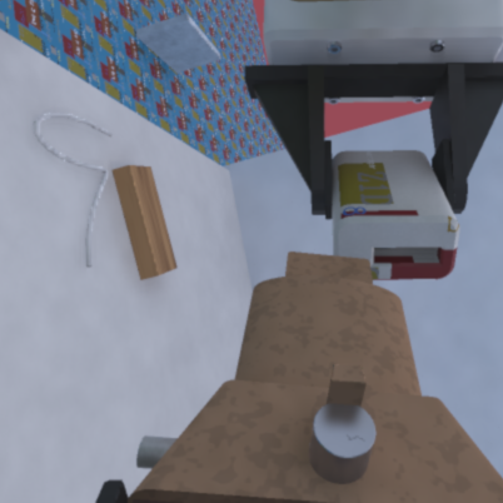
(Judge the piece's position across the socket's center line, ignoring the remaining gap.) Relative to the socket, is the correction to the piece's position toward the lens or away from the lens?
Away from the lens
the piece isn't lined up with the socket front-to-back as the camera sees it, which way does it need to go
back, away from the camera
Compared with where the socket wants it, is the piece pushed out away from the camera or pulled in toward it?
Pulled in
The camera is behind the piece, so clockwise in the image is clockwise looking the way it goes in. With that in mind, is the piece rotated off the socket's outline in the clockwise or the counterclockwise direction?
It's rotated off in the clockwise direction.
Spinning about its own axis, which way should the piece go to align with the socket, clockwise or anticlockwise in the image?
It should go anticlockwise.
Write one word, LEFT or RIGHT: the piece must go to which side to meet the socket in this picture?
RIGHT
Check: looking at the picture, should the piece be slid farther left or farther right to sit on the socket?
Farther right
